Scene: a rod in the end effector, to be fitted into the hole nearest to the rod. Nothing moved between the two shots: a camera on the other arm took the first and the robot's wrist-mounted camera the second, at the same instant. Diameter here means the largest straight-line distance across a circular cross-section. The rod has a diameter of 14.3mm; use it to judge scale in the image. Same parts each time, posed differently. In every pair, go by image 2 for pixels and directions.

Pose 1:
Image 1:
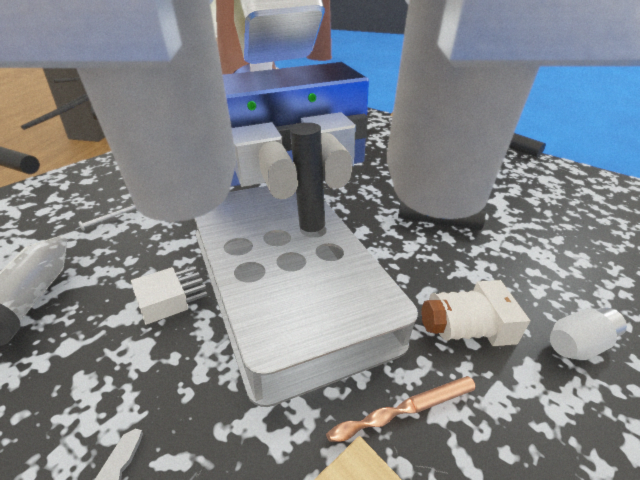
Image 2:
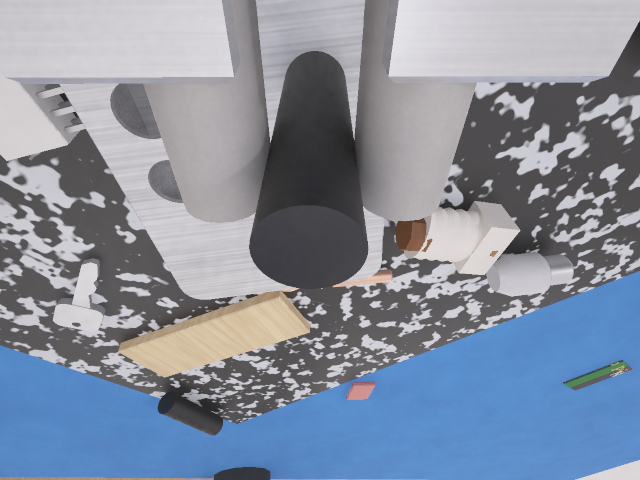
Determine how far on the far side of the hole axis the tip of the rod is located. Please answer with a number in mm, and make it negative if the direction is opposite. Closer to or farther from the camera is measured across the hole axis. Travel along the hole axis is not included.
-2.1
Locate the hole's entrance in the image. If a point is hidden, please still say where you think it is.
(314, 90)
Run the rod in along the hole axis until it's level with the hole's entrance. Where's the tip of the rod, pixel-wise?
(314, 81)
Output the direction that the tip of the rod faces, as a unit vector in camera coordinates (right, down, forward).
[0.00, -0.69, 0.72]
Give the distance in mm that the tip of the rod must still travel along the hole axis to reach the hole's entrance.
2.2 mm

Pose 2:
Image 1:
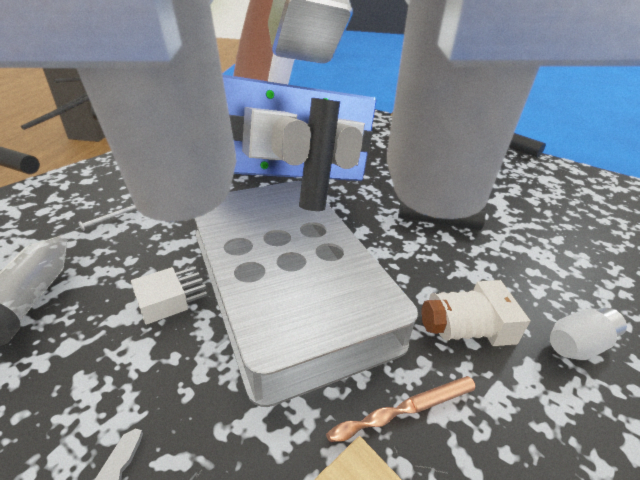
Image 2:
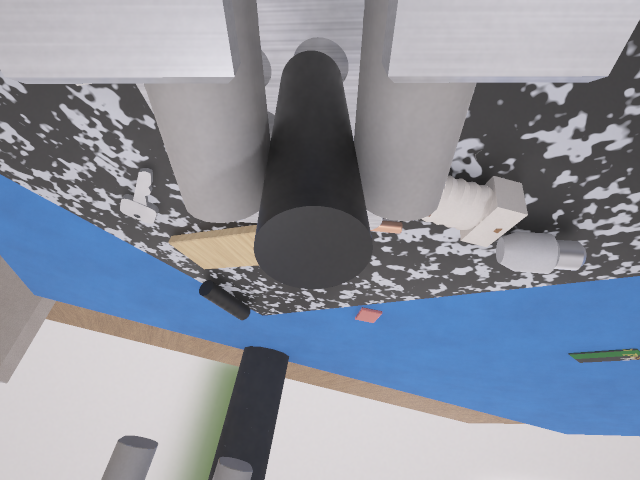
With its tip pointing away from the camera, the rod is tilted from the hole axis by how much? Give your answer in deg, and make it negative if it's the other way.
+16
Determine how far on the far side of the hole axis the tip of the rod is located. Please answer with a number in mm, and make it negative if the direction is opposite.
-3.0
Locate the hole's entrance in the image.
(320, 66)
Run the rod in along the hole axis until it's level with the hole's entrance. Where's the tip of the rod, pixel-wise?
(319, 53)
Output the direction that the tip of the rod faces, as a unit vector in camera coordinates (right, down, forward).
[-0.02, -0.70, 0.72]
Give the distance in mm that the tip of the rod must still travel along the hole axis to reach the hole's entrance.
12.5 mm

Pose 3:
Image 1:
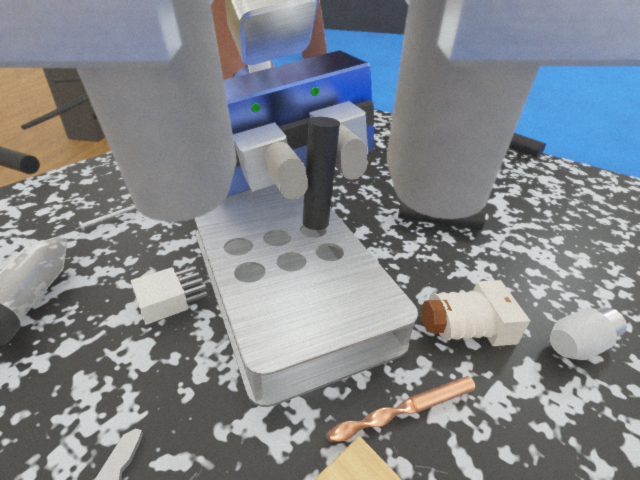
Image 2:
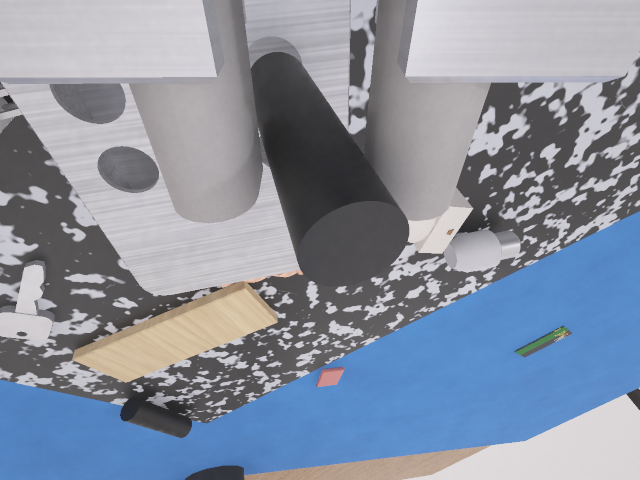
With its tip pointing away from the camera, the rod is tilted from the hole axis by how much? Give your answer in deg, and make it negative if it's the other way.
+1
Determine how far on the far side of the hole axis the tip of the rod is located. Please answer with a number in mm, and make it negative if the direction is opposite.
+1.6
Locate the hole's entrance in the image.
(272, 70)
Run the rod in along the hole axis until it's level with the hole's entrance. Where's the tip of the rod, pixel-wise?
(275, 76)
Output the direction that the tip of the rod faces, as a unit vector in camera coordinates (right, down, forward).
[-0.25, -0.67, 0.69]
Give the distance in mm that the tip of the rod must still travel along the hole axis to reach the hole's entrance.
5.4 mm

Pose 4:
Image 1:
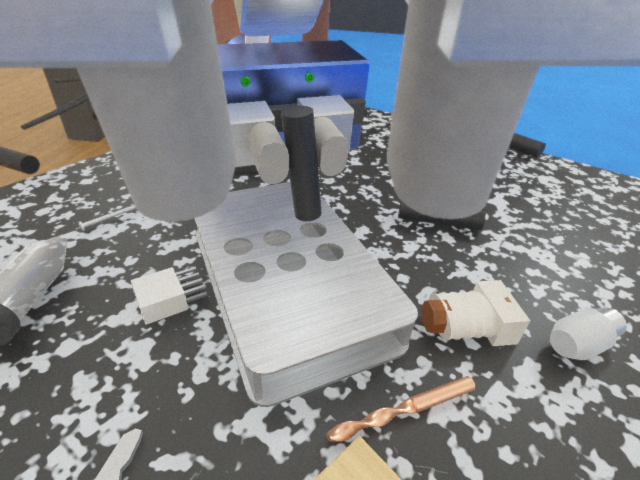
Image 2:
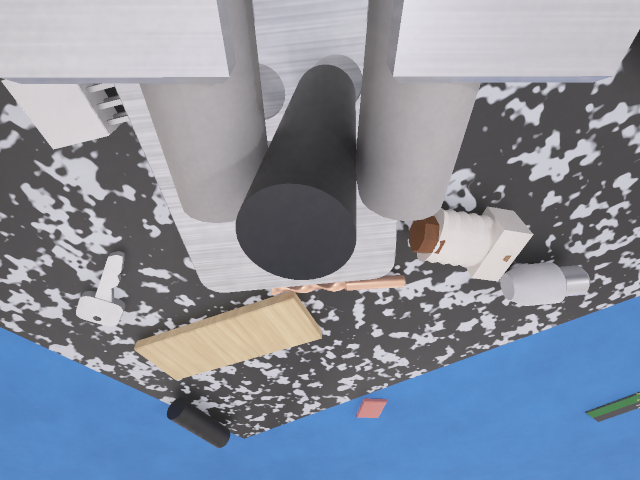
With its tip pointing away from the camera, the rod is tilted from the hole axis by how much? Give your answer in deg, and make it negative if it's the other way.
+2
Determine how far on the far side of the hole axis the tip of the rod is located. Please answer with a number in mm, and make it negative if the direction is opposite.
-1.0
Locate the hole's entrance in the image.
(335, 85)
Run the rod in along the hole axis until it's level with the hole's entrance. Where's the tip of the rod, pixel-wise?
(323, 84)
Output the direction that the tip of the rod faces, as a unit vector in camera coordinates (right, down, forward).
[0.08, -0.62, 0.78]
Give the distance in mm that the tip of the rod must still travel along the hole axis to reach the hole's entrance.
10.9 mm
